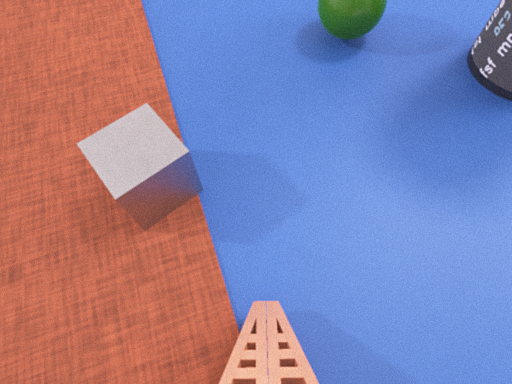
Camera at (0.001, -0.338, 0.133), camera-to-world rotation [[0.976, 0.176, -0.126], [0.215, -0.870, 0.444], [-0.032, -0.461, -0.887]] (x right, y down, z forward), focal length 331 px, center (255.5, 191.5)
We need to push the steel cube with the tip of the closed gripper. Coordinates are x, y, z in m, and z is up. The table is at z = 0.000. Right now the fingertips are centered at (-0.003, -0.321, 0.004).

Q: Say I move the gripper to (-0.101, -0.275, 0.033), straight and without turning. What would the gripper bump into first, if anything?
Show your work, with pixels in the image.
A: Path of the gripper's tip: (266, 311) to (44, 122)
Height above the table: 0.004 m to 0.033 m
After 0.058 m, a finger hits the steel cube at (134, 200).
Answer: The steel cube

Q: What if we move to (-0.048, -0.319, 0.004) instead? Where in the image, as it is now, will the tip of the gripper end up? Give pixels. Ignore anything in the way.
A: (155, 279)
